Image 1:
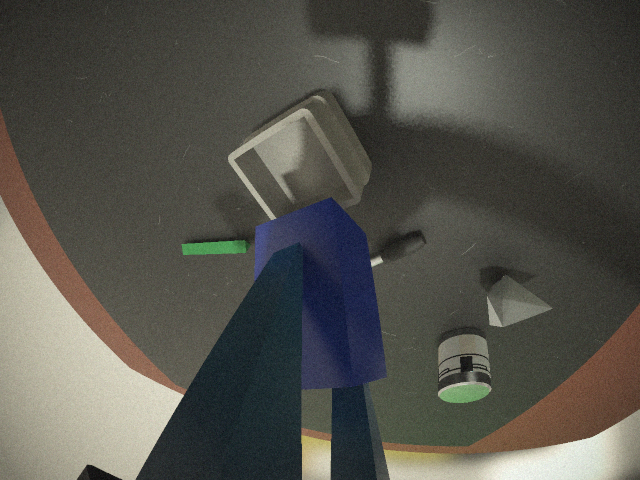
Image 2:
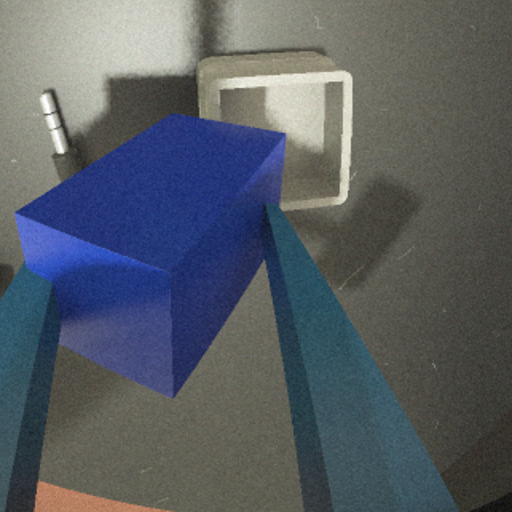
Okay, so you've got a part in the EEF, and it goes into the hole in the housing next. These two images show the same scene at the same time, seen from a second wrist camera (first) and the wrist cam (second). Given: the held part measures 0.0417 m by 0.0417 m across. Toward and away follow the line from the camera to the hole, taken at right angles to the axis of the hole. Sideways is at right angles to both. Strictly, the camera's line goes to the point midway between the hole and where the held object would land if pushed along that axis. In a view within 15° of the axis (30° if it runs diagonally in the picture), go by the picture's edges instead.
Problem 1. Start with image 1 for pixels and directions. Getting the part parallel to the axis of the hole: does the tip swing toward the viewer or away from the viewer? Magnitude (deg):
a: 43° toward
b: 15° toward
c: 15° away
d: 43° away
c

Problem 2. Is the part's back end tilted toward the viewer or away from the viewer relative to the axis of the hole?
away

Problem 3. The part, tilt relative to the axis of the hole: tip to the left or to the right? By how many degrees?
left, 27°

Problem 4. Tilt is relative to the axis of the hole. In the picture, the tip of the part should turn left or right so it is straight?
right

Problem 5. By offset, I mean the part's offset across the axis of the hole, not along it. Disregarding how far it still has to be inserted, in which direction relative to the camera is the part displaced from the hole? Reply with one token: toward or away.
away

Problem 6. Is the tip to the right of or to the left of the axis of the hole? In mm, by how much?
right, 23.7 mm

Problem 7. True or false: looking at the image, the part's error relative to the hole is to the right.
True

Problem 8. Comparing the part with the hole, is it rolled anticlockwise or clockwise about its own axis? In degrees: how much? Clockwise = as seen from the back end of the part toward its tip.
clockwise, 5°

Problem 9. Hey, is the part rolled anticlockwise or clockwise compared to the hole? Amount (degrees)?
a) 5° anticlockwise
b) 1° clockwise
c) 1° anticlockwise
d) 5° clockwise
d
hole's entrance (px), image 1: (291, 177)
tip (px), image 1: (313, 230)
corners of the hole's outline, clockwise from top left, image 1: (233, 159), (304, 116), (353, 197), (282, 226)
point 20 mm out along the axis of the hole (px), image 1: (277, 195)
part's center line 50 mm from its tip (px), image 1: (321, 328)
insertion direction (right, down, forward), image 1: [0.24, -0.62, 0.75]
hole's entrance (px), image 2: (284, 146)
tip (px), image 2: (225, 177)
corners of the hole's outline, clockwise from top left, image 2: (219, 89), (343, 81), (339, 196), (224, 208)
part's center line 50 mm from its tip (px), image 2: (150, 255)
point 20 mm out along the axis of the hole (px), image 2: (297, 165)
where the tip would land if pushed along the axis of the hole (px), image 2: (220, 160)
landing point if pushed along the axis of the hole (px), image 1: (321, 212)

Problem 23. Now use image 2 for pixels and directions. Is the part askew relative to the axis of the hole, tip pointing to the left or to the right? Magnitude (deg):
right, 28°

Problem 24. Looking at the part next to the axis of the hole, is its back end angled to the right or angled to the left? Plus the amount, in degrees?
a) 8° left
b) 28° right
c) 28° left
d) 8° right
c
